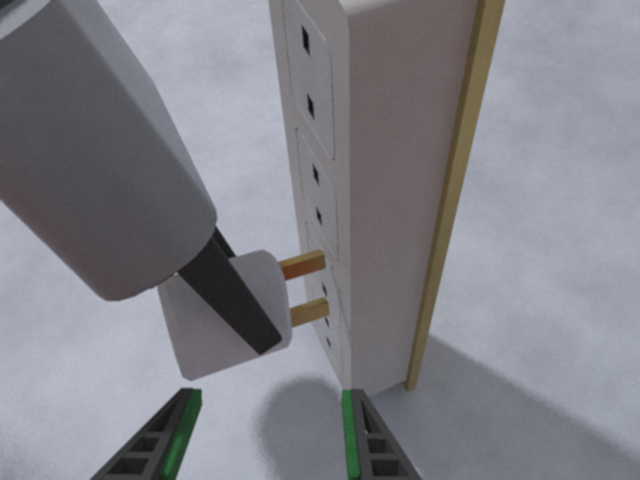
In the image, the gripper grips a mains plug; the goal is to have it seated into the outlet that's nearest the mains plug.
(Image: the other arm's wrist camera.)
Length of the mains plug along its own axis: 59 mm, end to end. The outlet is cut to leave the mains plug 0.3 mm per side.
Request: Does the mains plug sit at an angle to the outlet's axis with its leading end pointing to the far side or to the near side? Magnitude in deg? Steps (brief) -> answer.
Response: If it were straight, the mains plug would be seen about 80° from end-on
It's seen about 73° from end-on
Its back end leans 80 - 73 = 7° to the near side, so its leading end points to the far side
Answer: far side, 7°
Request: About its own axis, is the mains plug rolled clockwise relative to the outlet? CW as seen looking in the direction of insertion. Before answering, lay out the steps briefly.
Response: Across its leading end, its midline runs from (323, 251) to (328, 312)
Matched to the outlet, that would run from (329, 260) to (322, 302)
So it's rolled about 21° counterclockwise
Answer: no
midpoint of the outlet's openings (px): (323, 276)
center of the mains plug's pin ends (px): (325, 282)
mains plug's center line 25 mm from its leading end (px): (262, 303)
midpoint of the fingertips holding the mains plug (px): (258, 319)
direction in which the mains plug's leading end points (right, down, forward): [0.91, -0.27, 0.31]
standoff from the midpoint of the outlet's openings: 3.1 mm
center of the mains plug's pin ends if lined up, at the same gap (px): (316, 278)
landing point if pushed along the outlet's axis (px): (333, 279)
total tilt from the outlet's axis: 8°
